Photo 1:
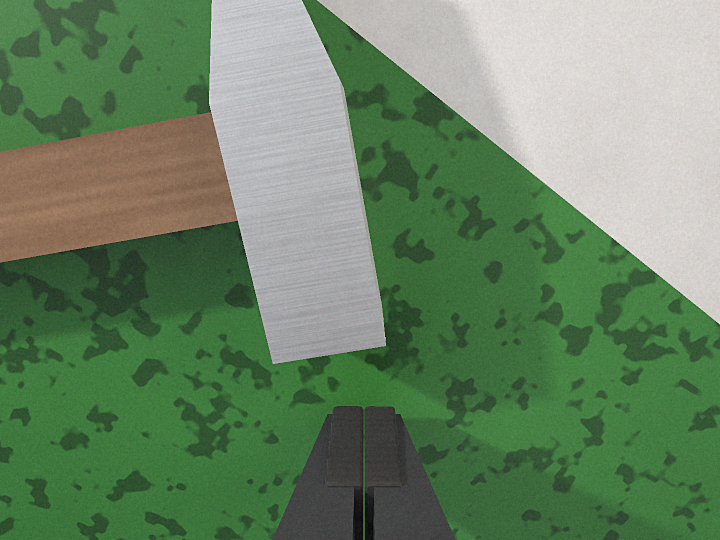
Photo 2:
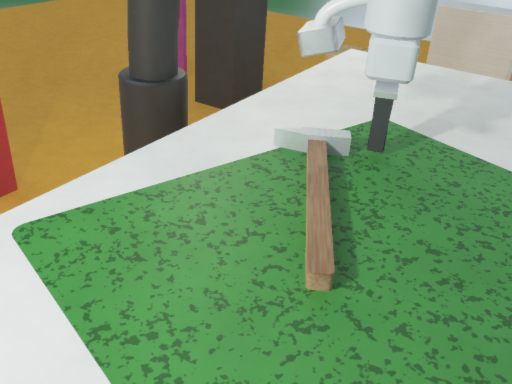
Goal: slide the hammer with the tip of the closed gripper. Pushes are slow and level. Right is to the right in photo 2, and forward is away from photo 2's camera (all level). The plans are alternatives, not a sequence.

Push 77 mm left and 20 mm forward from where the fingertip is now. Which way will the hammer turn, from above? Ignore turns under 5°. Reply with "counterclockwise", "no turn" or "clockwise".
counterclockwise

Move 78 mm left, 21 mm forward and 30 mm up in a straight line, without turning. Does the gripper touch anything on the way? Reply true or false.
true

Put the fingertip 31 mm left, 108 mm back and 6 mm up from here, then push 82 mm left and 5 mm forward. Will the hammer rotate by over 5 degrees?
Yes.

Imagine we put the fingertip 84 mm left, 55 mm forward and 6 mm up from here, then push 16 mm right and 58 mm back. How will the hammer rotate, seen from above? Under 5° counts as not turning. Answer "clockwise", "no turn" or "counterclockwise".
no turn
